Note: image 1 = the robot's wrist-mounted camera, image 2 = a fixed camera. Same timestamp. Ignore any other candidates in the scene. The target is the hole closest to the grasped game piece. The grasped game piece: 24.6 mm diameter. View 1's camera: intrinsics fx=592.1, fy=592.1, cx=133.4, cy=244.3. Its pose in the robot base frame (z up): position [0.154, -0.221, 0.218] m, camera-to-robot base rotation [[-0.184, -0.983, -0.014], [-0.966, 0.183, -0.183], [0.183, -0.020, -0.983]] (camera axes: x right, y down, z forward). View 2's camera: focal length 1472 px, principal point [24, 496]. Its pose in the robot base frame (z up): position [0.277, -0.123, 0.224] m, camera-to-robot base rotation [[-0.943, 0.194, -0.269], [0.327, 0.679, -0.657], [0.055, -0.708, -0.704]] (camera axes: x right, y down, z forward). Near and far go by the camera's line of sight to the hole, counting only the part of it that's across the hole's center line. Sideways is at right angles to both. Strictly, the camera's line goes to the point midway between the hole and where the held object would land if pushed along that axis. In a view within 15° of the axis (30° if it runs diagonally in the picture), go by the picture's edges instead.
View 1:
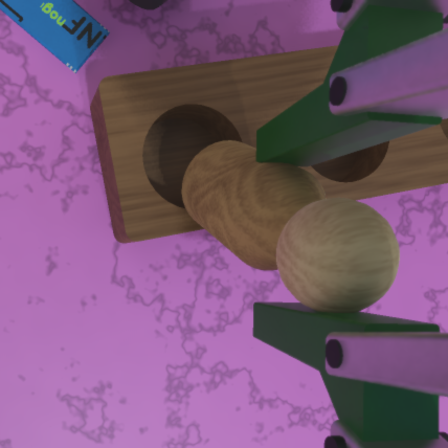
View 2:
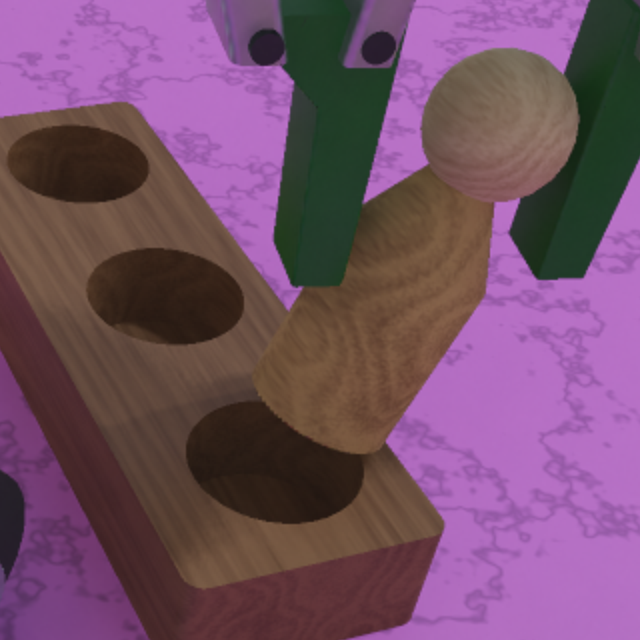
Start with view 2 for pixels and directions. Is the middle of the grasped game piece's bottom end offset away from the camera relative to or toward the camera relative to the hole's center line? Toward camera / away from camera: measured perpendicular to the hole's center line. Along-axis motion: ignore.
away
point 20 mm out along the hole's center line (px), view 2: [297, 365]

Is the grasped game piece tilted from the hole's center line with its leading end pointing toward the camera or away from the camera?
toward

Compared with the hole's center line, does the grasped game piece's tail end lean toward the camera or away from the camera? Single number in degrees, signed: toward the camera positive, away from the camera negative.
-14
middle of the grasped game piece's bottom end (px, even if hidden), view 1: [224, 185]
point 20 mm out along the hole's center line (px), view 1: [217, 143]
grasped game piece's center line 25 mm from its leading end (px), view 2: [396, 284]

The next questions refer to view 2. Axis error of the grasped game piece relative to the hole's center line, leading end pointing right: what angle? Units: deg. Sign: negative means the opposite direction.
-17
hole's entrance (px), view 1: [194, 156]
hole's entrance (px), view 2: [274, 459]
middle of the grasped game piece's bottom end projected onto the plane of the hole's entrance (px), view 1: [218, 187]
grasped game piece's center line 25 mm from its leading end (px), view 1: [267, 212]
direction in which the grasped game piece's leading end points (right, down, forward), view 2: [-0.39, 0.75, 0.54]
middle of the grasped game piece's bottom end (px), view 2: [316, 408]
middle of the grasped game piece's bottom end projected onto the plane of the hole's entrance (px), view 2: [311, 428]
